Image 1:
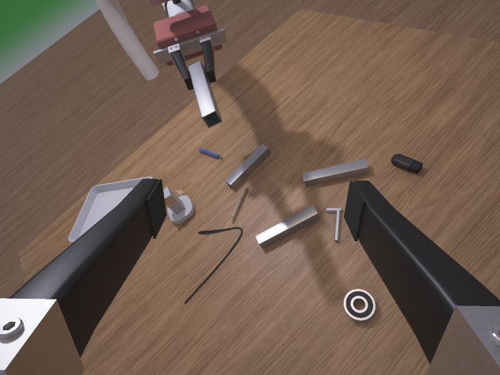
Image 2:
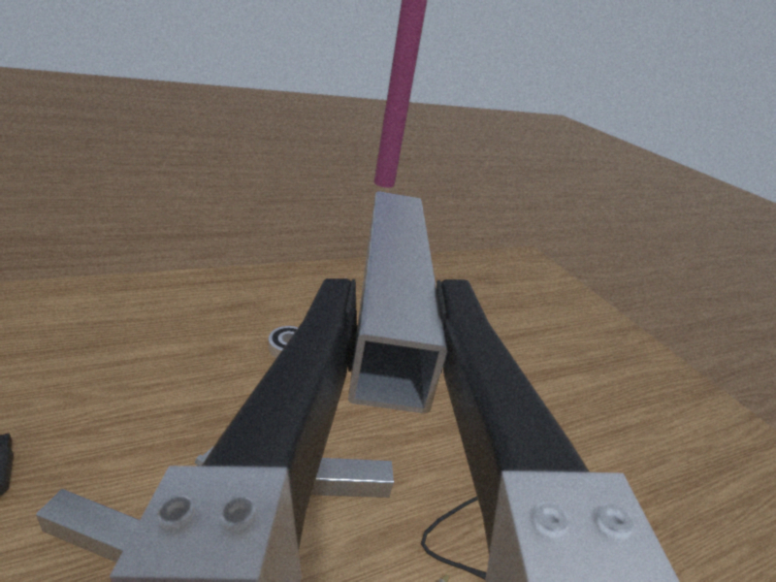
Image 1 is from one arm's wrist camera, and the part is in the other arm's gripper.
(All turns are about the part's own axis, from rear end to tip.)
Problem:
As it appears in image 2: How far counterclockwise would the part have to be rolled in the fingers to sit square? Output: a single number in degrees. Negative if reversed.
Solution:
+10
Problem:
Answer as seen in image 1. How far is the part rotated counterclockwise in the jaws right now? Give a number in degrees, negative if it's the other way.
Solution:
+10
